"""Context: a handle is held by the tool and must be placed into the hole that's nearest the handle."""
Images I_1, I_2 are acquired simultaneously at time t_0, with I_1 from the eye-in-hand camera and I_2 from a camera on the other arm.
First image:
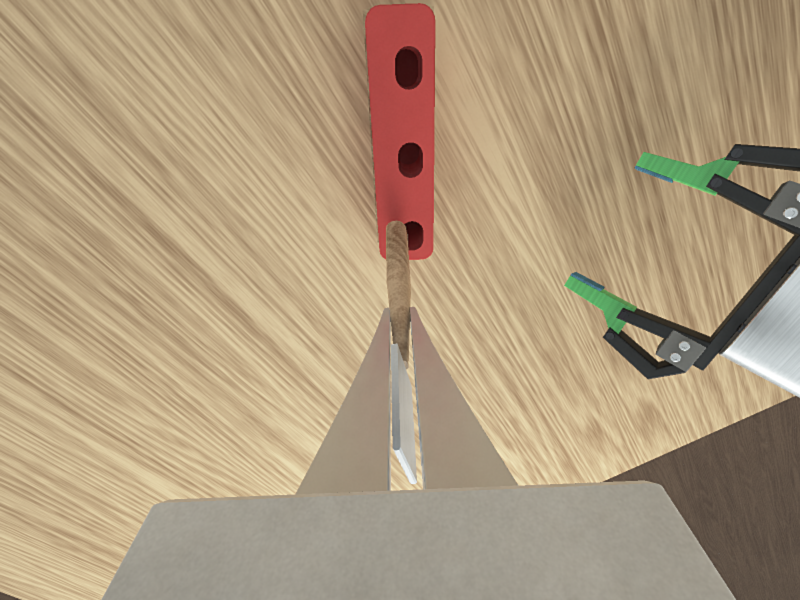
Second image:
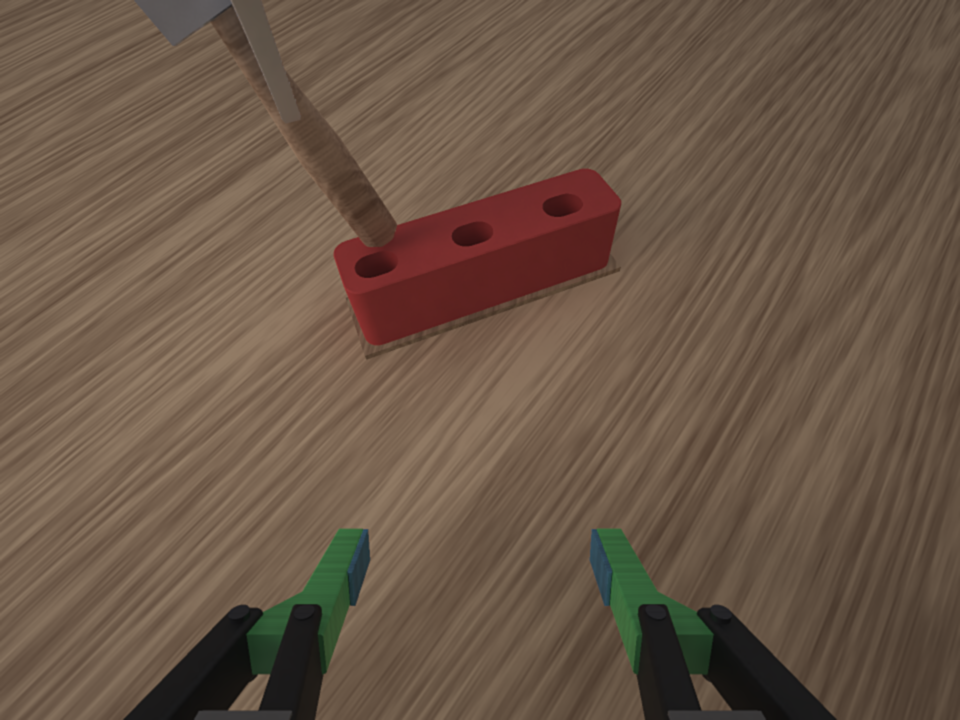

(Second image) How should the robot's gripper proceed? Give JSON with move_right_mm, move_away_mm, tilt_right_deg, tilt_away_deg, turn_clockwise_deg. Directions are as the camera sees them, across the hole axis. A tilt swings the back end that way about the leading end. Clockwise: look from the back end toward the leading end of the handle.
{"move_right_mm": -6.0, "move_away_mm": -9.2, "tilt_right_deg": 16, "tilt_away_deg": 1, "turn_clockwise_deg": 10}

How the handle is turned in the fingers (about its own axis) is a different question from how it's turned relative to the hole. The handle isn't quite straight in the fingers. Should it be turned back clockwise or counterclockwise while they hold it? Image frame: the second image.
It should be turned back clockwise, 10 degrees.

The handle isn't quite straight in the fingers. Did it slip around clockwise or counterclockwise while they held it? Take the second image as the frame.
It slipped around counterclockwise, 10 degrees.

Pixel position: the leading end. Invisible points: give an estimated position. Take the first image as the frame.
[396, 228]

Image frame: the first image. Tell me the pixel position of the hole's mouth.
[412, 236]

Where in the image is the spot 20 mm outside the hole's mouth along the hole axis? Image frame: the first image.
[413, 249]

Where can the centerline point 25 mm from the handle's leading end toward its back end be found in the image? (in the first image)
[397, 257]

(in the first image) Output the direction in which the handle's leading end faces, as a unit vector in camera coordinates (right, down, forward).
[-0.03, -0.71, 0.71]

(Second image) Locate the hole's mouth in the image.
[376, 264]

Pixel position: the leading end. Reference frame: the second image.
[384, 238]

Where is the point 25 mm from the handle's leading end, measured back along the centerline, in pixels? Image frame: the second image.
[353, 195]

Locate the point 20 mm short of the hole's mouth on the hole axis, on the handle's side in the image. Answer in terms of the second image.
[364, 226]

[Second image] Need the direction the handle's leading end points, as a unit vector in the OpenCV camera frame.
[0.30, 0.43, 0.85]

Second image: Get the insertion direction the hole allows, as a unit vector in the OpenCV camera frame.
[0.05, 0.55, 0.84]

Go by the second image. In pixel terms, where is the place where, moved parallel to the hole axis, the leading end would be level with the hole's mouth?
[386, 245]

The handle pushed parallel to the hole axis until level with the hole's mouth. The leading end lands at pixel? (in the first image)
[396, 225]
